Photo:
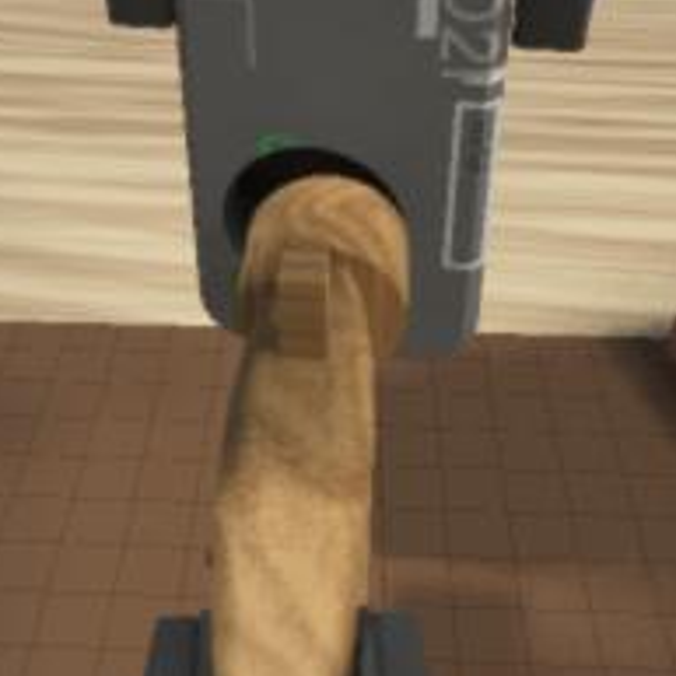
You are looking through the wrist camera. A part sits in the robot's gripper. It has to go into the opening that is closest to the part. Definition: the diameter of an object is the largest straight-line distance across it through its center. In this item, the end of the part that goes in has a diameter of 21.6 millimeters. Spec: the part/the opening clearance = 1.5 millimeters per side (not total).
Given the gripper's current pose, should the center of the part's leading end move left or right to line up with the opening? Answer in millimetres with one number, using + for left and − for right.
3
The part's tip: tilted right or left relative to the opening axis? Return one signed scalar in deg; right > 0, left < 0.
-6
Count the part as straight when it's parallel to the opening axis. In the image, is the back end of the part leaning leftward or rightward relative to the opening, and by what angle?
Rightward, 6°
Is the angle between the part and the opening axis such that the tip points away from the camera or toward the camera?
Away
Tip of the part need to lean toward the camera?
Yes
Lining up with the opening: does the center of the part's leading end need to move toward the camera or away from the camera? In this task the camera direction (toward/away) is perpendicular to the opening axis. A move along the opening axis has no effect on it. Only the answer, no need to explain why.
Away
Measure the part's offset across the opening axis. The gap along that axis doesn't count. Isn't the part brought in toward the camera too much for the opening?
Yes
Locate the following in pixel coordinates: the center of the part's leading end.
(328, 239)
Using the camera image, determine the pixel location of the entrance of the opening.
(312, 225)
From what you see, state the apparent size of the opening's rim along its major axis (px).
172 px
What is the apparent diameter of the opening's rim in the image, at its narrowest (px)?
135 px
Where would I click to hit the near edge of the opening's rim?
(331, 156)
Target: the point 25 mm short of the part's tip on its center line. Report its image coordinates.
(315, 364)
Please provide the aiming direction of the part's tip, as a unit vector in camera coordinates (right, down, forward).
[0.09, -0.64, 0.76]
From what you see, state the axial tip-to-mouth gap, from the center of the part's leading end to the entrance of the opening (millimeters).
7 mm
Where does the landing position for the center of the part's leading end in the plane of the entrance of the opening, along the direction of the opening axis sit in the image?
(337, 208)
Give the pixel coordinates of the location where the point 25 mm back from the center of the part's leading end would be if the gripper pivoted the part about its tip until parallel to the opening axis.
(294, 363)
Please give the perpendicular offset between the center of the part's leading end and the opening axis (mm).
5 mm
